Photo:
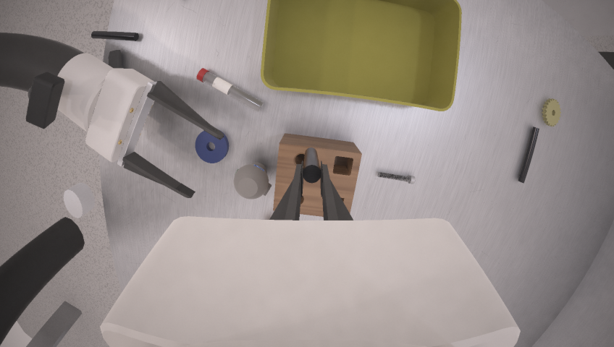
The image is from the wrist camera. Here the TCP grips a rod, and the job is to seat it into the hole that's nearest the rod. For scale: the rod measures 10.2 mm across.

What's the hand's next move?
Tilt the rod's back end 6° down in the image, pivoting on its tip. Shift the rod 8 mm left and 10 mm down in the image. Then slide it straight in.

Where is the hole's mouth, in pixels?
(301, 160)

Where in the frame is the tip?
(311, 153)

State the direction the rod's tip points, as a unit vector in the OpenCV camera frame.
[0.01, -0.22, 0.98]

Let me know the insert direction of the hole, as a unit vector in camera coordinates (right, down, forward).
[0.01, -0.32, 0.95]

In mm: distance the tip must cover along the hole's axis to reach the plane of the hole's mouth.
Unclear from this far: about 3 to 28 mm. A closer look would help.

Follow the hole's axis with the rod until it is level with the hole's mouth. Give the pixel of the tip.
(311, 150)
